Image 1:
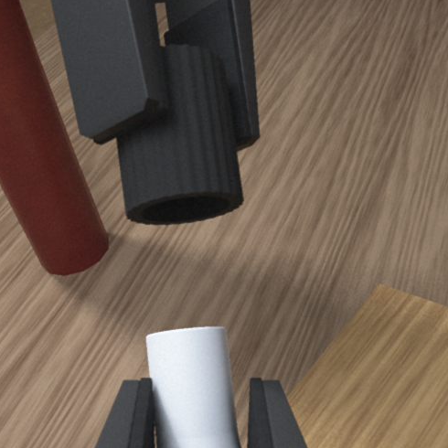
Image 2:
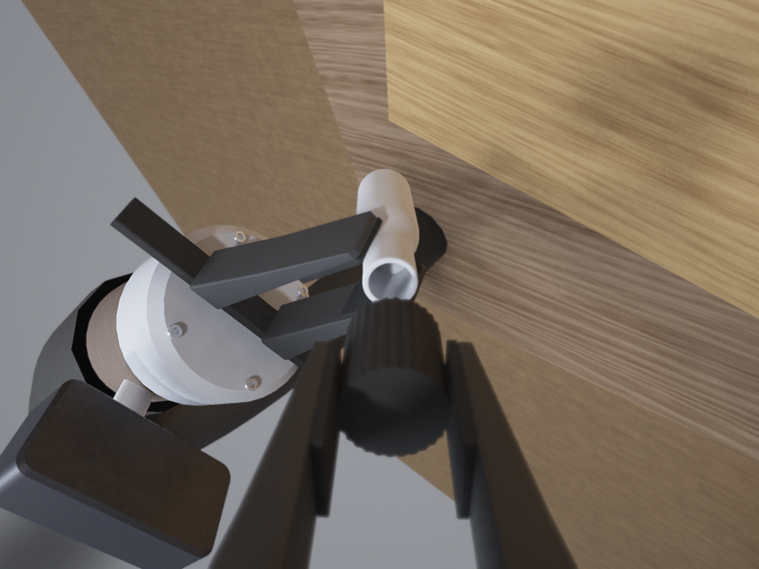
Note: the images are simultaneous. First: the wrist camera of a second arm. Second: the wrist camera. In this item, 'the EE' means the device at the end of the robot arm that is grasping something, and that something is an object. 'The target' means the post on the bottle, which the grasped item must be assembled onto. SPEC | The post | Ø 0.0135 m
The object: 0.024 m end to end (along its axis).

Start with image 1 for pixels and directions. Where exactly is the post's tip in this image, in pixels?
[186, 332]
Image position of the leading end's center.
[185, 209]
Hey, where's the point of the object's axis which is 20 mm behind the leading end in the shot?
[169, 95]
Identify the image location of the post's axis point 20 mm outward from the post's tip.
[173, 215]
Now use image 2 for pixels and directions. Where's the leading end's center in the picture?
[393, 338]
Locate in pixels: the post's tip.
[390, 283]
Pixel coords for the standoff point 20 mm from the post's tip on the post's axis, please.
[393, 326]
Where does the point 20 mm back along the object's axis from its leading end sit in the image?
[393, 400]
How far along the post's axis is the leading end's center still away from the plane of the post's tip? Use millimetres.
20.3 mm
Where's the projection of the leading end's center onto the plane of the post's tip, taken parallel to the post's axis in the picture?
[390, 292]
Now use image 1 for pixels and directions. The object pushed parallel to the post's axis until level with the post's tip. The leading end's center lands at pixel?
[198, 329]
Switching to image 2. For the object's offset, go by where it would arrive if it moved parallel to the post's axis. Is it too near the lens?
No
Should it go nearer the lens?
Yes
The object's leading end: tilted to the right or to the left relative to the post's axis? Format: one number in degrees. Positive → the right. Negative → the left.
2
